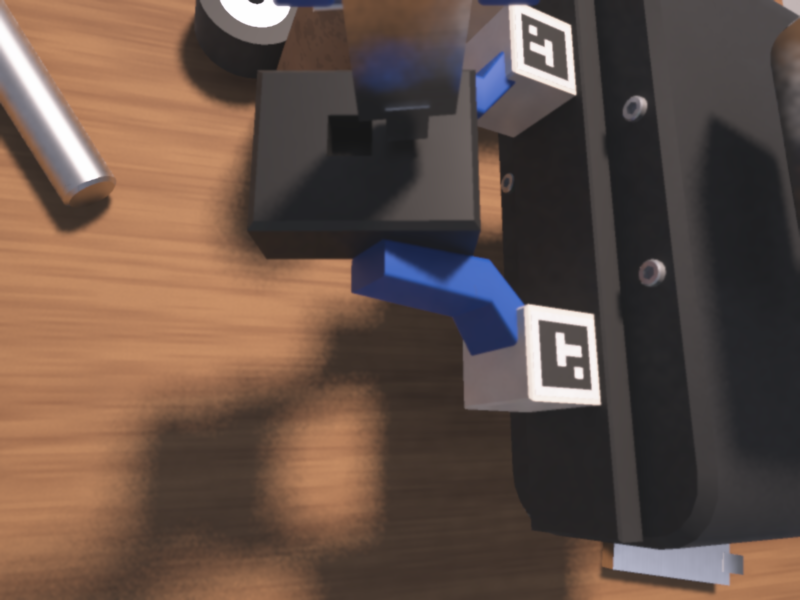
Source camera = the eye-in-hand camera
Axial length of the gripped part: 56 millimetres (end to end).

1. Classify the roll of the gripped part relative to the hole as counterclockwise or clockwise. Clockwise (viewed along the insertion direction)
counterclockwise

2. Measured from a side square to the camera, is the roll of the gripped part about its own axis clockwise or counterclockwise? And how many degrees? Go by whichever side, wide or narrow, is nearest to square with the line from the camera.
counterclockwise, 4°

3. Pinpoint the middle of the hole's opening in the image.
(349, 135)

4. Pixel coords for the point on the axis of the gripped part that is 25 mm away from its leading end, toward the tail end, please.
(405, 17)

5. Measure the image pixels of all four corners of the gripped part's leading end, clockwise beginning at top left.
(384, 106), (424, 103), (427, 139), (387, 142)

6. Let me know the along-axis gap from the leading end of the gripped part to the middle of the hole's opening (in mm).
2.3 mm

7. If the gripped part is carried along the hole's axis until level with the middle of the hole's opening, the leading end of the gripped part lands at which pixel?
(406, 130)

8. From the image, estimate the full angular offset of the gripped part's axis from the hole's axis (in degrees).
0°
